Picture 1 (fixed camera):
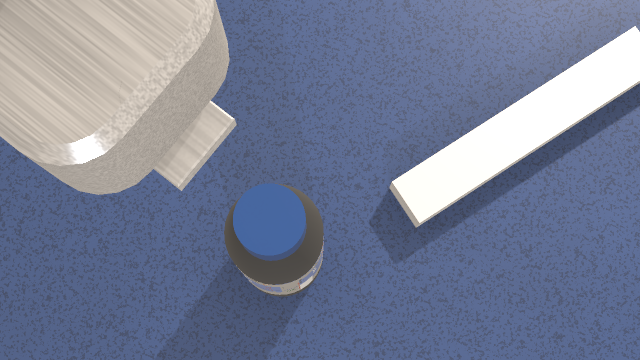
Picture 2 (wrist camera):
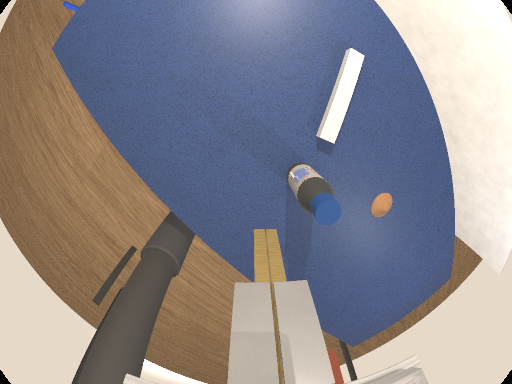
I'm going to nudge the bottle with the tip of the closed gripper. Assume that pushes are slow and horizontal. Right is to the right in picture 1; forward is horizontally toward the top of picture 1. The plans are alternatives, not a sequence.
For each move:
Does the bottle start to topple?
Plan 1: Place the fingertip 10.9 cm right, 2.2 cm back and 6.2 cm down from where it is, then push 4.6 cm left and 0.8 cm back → Yes.
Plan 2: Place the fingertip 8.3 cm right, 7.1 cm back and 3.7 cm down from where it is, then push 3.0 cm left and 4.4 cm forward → Yes.
